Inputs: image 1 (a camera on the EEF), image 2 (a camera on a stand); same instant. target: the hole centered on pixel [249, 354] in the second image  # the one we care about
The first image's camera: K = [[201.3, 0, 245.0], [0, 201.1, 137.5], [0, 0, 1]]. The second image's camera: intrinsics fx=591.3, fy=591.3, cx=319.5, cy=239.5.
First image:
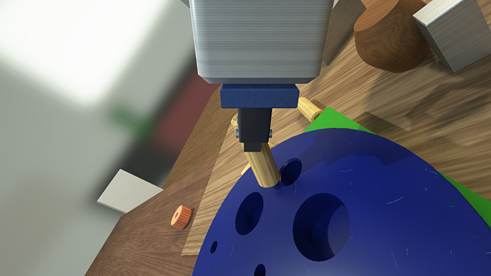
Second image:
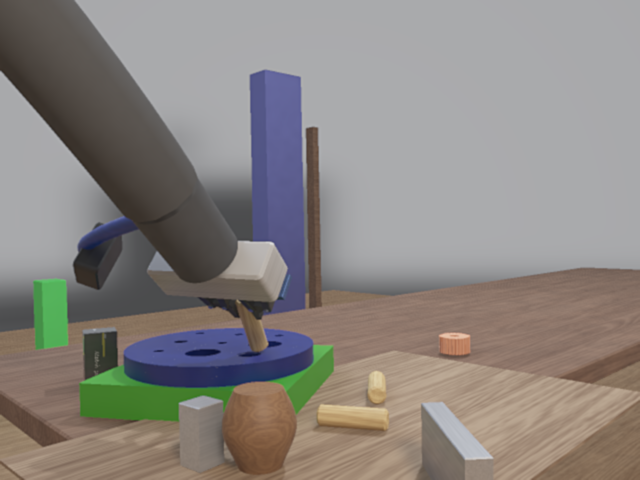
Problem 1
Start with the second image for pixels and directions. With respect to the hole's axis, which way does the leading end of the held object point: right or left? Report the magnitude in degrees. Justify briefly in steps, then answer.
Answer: Leading end at (259,347)
30 mm back along its center line: (251,322)
If it were straight, that would be at (258,316)
The difference has a component of 7.2 px left
At about 1.06 px/mm, that's 7.2 / 1.06 = 6.8 mm
Its rear end leans asin(6.8 / 30) = 13° that way, so its leading end points right
Answer: 13° right
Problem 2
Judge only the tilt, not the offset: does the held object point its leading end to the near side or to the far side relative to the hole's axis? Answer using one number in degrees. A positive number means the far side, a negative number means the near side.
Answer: 27
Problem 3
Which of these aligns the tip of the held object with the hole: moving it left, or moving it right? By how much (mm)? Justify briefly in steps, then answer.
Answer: Leading end at (259,347), hole at (249,354)
Gap along the axis ≈ 3.5 mm
Pushed straight in, it lands at (259,350)
Its miss has a component of 10.6 px right
Scale that way ≈ 1.06 px/mm
Offset = 10.6 / 1.06 = 10.0 mm
Answer: 10.0 mm left
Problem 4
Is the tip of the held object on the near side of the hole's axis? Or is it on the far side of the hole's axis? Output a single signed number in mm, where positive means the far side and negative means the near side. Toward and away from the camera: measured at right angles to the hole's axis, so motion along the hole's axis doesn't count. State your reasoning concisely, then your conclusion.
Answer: The second image: leading end at (259,347), hole at (249,354)
The first image: leading end at (269,180), hole at (289,171)
Let g be the gap along the axis, d the offset away from the second image's camera, and s the offset to the right in the second image
s ≈ 10.1 mm
In the second image it looks 6.3 mm out along the axis: 0.98 g + 0.21 d = 6.3
In the first image it looks 13.9 mm across the axis (down is positive): 1.0 d + 0.05 s = 13.9
Solving: g = 3.6 mm, d = 13.4 mm
Answer: 13.4
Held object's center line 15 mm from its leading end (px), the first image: (263,166)
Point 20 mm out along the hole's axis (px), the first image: (269,158)
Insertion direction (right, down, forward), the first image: [0.77, 0.53, 0.36]
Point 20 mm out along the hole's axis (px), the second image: (248,333)
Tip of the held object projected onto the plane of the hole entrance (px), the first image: (273,182)
